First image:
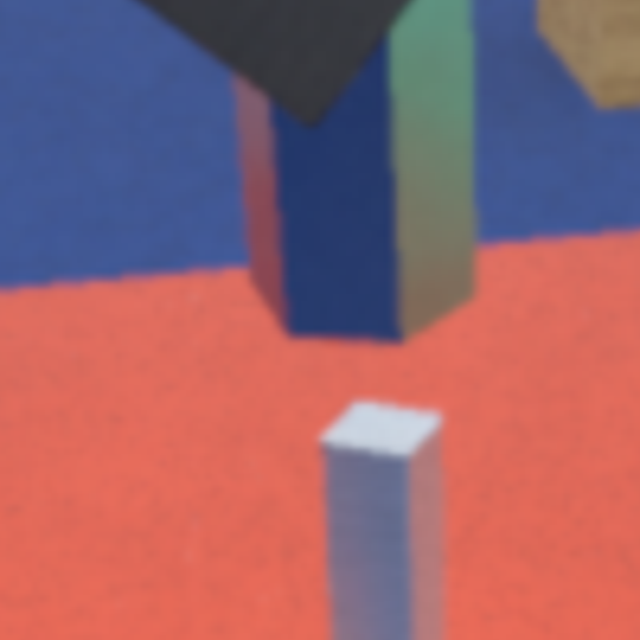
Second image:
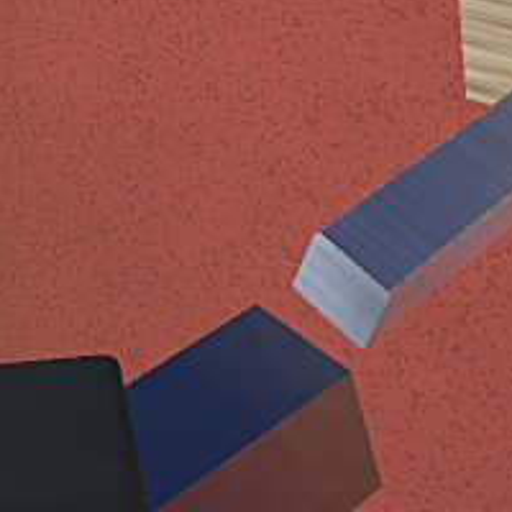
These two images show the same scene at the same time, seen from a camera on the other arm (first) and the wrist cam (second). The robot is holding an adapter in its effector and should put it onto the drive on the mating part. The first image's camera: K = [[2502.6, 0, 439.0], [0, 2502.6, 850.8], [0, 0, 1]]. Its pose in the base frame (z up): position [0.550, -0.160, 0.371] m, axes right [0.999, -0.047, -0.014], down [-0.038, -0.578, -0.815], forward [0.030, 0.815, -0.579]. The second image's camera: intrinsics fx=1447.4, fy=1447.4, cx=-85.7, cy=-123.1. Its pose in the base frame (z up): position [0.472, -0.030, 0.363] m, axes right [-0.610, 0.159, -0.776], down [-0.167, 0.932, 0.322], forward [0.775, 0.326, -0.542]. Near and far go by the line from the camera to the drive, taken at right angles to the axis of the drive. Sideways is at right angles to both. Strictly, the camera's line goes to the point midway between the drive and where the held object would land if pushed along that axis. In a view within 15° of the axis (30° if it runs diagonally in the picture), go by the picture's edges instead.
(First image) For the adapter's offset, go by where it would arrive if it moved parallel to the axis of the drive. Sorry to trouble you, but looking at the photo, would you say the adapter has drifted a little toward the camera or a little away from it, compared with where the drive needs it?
away
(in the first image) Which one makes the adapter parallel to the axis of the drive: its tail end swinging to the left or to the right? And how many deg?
1 deg right
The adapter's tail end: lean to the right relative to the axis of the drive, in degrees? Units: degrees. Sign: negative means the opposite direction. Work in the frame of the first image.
-1
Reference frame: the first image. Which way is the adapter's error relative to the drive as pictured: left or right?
Left
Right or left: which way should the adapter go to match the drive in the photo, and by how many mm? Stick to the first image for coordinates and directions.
Right, 1.4 mm
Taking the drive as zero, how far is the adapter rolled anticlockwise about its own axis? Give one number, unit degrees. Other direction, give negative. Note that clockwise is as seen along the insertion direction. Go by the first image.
12
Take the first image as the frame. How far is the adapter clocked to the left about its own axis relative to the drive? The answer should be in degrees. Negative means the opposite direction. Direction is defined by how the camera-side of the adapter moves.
-12
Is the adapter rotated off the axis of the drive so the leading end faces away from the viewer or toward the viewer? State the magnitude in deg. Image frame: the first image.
6 deg away
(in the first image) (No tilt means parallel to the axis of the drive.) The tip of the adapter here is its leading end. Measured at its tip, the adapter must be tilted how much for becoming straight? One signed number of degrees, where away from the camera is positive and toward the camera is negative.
-6°
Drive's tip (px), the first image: (382, 428)
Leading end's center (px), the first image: (363, 293)
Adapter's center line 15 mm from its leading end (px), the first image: (356, 151)
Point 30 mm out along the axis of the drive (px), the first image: (373, 129)
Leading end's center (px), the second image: (287, 410)
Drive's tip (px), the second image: (339, 290)
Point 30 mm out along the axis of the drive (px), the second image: (137, 446)
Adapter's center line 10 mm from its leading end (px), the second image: (222, 457)
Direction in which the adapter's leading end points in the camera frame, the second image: [0.78, -0.23, 0.59]
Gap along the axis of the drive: 1.10 cm
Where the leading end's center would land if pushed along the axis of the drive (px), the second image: (355, 355)
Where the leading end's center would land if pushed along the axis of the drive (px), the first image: (366, 396)
